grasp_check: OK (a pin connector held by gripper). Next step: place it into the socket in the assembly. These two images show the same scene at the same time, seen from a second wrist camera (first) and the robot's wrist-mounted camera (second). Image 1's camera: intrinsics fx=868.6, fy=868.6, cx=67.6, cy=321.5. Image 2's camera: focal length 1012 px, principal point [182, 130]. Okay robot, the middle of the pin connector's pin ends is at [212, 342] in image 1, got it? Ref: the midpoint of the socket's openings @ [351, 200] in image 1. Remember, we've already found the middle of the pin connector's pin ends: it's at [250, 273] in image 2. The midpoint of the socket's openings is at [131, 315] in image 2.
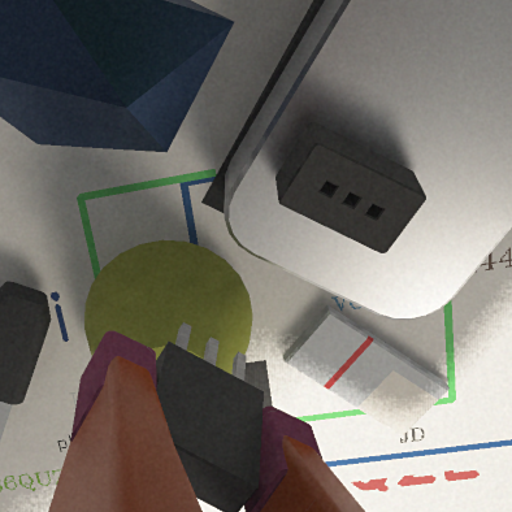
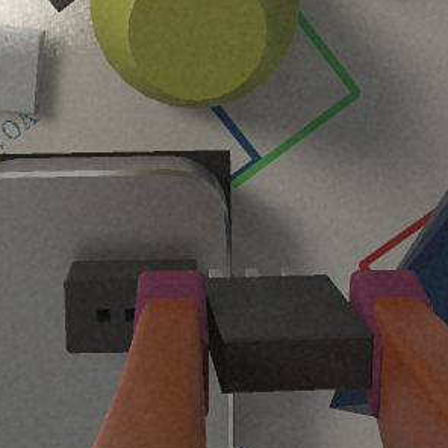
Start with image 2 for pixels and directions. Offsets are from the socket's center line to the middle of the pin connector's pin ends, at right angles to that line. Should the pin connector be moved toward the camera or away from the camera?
away from the camera
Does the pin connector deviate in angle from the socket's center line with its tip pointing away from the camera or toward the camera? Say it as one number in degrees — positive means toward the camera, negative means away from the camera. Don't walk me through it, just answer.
0
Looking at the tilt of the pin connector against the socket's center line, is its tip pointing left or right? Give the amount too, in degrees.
5° left
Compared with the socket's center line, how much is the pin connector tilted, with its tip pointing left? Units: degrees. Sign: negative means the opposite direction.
5
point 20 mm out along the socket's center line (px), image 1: [365, 245]
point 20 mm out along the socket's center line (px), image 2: [125, 354]
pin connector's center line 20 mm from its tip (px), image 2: [274, 319]
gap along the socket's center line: 40 mm
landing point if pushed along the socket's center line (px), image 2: [236, 212]
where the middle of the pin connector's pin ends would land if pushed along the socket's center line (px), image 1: [214, 236]
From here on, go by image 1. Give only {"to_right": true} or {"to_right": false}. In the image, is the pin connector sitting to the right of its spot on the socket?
{"to_right": false}
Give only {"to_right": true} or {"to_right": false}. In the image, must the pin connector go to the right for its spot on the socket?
{"to_right": true}
